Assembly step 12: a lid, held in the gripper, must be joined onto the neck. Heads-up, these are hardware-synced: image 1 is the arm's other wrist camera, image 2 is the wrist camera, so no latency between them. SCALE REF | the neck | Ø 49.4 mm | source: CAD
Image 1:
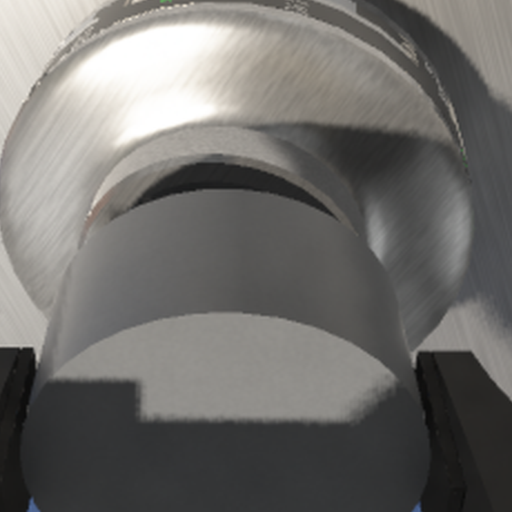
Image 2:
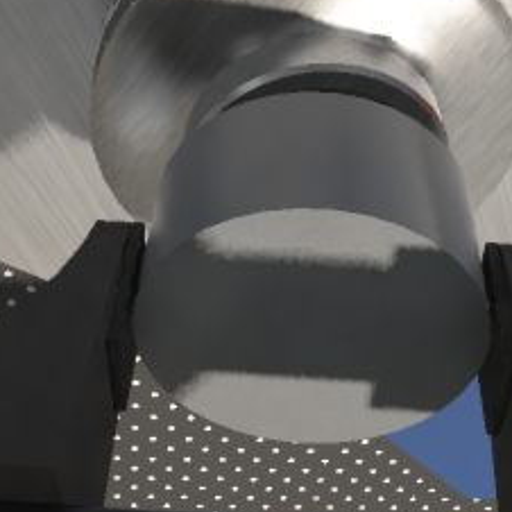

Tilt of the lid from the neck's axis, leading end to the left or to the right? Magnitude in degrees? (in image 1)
left, 6°
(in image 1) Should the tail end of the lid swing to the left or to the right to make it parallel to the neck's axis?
left
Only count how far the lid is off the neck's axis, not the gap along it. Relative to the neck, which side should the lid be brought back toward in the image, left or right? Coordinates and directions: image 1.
Left
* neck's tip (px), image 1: (220, 283)
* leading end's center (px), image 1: (225, 333)
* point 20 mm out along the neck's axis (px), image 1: (205, 366)
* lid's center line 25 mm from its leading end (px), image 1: (224, 456)
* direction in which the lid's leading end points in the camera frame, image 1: [0.02, -0.55, 0.83]
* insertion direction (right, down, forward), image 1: [0.12, -0.55, 0.83]
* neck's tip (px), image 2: (317, 177)
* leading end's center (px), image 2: (311, 218)
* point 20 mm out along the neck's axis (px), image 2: (328, 255)
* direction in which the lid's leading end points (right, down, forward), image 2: [0.06, -0.65, 0.76]
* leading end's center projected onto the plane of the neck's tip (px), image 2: (306, 174)
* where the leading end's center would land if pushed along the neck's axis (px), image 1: (232, 287)
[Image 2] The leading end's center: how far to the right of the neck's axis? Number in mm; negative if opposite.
-2.0
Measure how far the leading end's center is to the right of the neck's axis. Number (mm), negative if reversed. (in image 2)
-2.0
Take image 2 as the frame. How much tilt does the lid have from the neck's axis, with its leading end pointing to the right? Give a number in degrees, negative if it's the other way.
6
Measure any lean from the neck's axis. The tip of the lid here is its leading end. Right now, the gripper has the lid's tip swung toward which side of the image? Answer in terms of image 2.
Right
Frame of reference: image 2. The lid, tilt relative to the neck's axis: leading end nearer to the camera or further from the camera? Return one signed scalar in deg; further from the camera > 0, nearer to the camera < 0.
1
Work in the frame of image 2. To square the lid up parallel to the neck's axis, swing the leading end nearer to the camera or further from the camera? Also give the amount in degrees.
nearer, 1°
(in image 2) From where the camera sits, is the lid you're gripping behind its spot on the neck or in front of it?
In front
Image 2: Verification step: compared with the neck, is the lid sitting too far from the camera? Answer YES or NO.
NO
